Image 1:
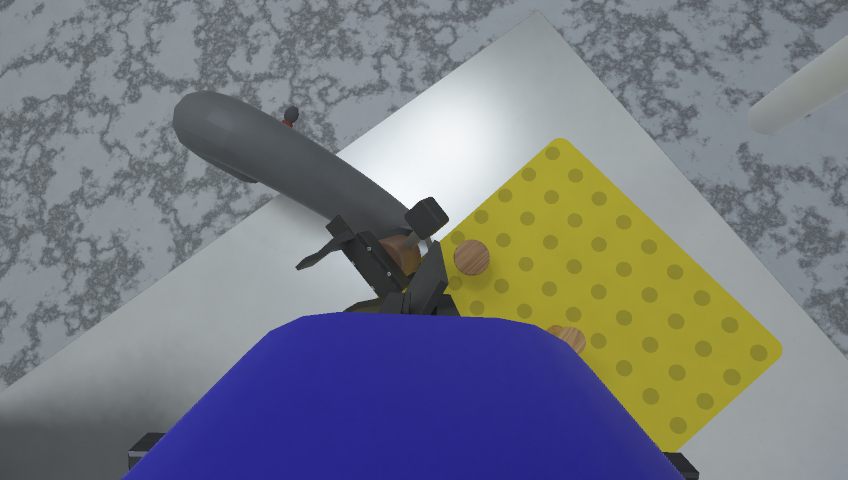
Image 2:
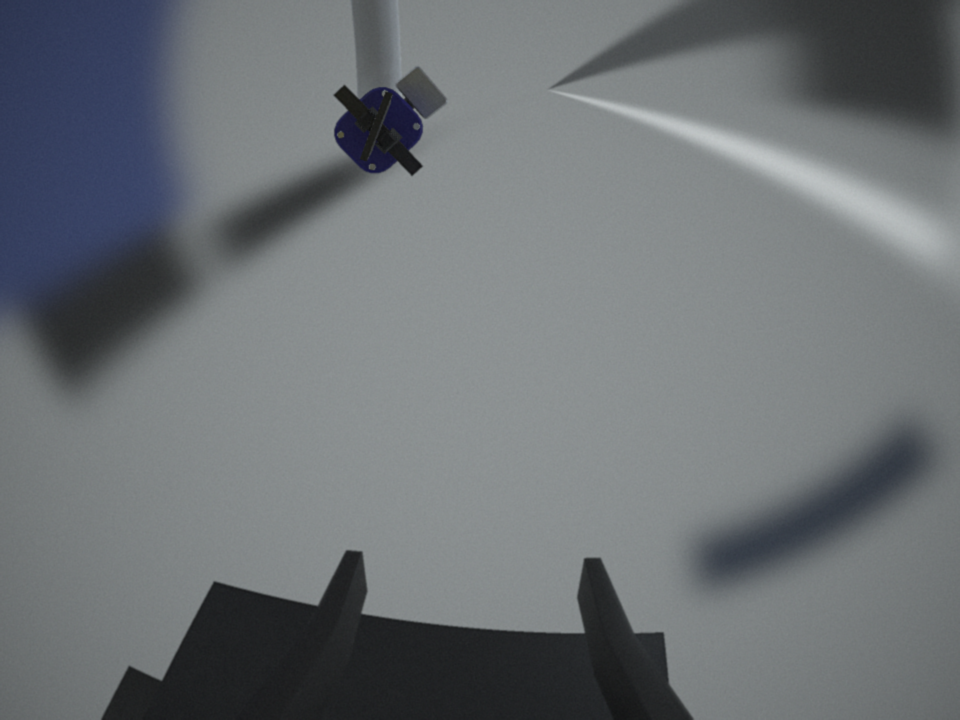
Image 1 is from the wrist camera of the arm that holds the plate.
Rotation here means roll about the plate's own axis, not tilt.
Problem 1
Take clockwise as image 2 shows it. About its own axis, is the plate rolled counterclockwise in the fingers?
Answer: yes
